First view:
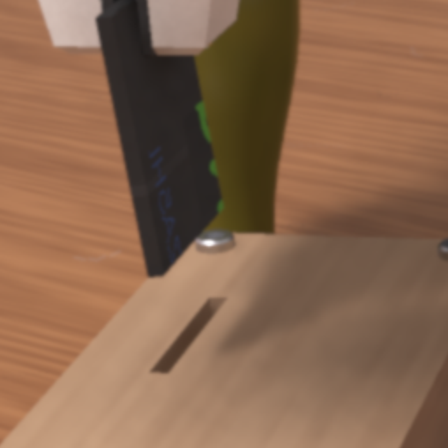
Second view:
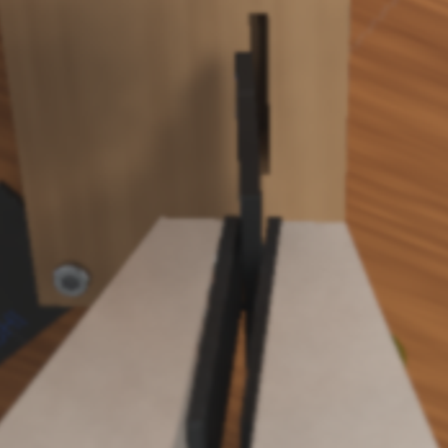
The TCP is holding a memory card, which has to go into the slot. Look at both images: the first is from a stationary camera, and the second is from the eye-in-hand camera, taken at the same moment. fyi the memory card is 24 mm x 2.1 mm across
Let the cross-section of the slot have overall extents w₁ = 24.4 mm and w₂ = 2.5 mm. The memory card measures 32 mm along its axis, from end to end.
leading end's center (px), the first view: x=187, y=242
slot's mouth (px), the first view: x=189, y=333
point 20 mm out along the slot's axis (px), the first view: x=177, y=180
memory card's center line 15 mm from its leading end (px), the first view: x=164, y=125
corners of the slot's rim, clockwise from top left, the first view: x=209, y=297, x=228, y=297, x=168, y=373, x=148, y=372
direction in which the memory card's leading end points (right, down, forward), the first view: [0.17, 0.96, 0.22]
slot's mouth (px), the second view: x=260, y=97
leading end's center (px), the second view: x=245, y=139
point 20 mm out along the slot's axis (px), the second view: x=246, y=175
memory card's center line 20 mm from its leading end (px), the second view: x=250, y=230
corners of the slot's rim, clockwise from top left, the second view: x=248, y=12, x=268, y=12, x=270, y=175, x=252, y=175
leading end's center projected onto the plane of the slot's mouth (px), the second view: x=253, y=93
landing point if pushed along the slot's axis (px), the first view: x=195, y=335

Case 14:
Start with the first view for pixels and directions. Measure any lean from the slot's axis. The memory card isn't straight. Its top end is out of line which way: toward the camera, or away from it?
away

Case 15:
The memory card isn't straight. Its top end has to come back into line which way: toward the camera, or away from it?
toward

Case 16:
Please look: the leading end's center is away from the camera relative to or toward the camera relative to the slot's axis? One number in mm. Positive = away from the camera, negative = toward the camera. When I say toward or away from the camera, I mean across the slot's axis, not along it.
-0.8

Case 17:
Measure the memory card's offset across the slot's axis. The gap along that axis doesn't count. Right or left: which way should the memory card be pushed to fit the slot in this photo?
It should be pushed to the left.

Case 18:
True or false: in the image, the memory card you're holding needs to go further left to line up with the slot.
True

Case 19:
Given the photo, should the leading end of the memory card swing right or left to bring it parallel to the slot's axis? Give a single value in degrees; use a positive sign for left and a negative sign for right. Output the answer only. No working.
+6

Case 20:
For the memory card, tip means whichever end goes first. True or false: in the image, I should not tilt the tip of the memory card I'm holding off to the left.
False
